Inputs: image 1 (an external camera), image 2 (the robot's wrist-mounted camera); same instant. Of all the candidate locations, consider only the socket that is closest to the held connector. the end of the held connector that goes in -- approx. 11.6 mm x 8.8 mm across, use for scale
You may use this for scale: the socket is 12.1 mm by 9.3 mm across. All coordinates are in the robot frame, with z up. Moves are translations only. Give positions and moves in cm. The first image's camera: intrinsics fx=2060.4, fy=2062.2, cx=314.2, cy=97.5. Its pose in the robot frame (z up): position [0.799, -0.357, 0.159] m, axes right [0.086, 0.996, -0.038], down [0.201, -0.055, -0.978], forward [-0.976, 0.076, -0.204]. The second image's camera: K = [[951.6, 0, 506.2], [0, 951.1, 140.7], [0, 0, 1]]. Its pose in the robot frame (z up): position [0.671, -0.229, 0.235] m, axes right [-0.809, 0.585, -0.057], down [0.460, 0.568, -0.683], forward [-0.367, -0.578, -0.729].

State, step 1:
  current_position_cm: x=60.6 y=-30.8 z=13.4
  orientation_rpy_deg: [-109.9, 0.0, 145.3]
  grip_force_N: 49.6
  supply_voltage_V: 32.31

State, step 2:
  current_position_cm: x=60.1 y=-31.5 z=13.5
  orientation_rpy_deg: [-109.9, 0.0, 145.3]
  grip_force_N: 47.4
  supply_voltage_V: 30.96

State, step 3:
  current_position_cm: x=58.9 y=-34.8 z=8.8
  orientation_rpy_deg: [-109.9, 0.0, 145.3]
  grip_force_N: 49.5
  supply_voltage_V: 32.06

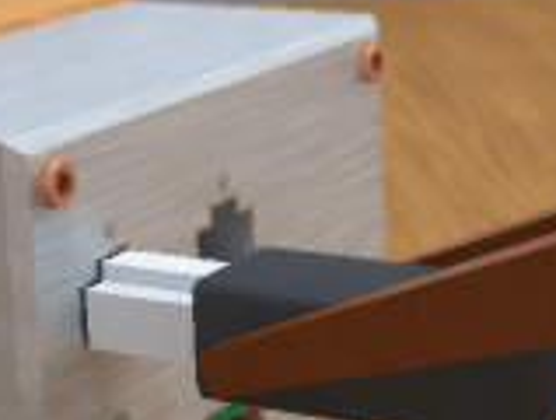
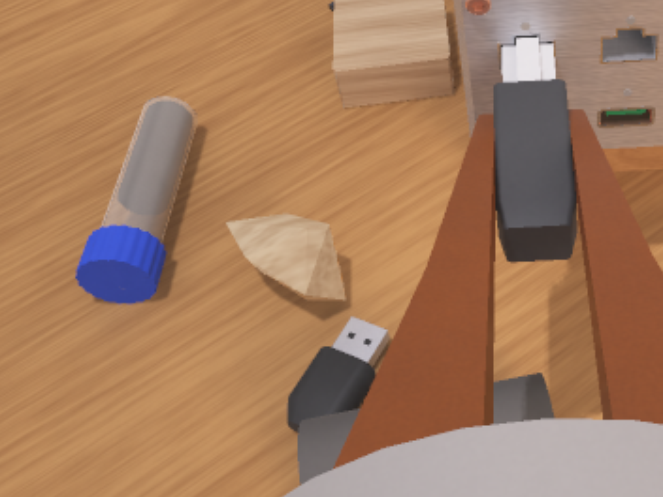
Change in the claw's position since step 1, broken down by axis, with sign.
x=-1.7 y=-4.0 z=-4.6
